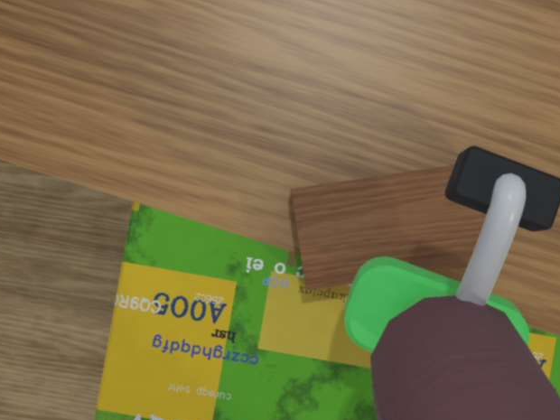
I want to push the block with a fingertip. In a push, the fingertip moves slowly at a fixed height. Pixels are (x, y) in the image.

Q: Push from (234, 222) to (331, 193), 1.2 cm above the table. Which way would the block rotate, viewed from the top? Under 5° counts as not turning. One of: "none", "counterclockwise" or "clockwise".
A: clockwise
